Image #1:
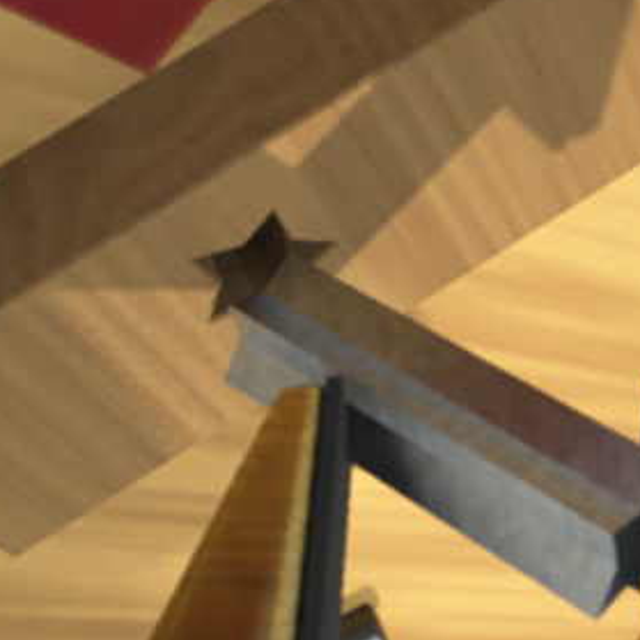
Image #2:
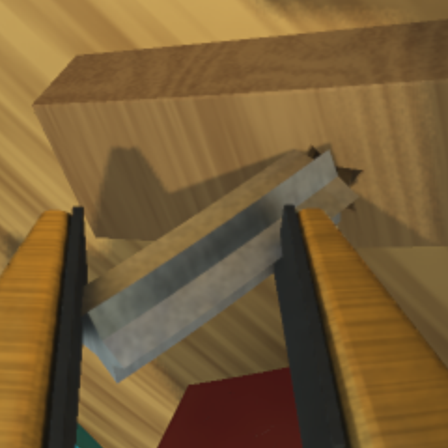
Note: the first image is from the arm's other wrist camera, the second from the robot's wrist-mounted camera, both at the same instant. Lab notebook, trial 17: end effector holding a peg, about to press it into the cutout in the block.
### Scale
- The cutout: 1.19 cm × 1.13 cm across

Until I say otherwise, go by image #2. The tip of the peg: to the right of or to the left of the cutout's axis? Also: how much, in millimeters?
0 mm
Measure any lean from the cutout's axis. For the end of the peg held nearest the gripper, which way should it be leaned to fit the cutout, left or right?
right
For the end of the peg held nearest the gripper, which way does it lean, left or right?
left
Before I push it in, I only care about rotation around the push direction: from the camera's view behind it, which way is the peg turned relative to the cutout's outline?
Clockwise
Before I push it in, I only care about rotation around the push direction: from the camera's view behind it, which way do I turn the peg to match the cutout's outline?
Counterclockwise
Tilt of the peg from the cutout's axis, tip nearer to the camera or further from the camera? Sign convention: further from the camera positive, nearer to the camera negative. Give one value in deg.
-9
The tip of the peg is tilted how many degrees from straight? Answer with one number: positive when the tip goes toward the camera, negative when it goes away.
+9°
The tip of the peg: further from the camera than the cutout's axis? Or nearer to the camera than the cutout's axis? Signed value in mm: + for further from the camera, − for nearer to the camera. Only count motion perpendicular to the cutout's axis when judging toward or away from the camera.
-3
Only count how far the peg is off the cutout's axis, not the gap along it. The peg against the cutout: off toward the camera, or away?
toward the camera
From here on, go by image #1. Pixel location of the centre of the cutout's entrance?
(262, 269)
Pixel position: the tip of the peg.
(269, 320)
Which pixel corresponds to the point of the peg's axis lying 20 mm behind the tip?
(461, 434)
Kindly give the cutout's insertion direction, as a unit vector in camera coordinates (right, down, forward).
[-0.39, -0.54, 0.75]
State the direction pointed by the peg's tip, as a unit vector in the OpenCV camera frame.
[-0.78, -0.28, 0.56]
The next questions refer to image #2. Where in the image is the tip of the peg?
(324, 182)
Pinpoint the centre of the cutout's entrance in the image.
(321, 184)
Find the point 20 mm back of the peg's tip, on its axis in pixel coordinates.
(204, 267)
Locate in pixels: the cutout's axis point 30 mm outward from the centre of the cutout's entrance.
(250, 365)
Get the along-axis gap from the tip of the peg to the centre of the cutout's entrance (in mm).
3
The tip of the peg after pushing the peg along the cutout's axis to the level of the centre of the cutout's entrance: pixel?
(329, 168)
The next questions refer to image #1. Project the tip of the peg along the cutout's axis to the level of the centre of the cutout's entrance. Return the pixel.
(259, 297)
